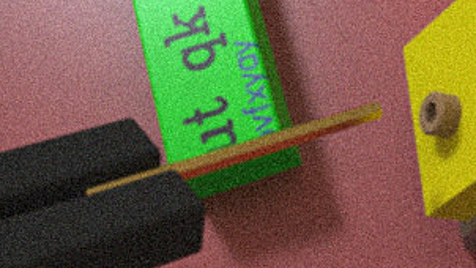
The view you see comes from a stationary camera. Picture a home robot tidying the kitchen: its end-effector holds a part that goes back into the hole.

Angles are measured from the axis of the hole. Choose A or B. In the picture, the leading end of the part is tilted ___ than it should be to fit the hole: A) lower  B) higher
B
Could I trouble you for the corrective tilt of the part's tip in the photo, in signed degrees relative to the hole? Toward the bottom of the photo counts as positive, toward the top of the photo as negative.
+24°
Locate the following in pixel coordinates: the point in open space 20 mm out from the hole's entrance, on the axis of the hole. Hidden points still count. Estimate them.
[324, 93]
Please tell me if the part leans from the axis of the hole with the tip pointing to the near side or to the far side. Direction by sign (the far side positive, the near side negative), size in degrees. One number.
4
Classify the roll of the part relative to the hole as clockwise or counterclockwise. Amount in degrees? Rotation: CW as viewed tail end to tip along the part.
Can't tell exactly from this view: probably between 3° clockwise and 33° counterclockwise. I'd look again from closer, or from another side.
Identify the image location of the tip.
[378, 109]
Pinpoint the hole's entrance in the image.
[429, 112]
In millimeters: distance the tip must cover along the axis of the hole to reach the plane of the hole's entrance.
9 mm
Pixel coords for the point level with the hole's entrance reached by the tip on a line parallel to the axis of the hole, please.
[423, 117]
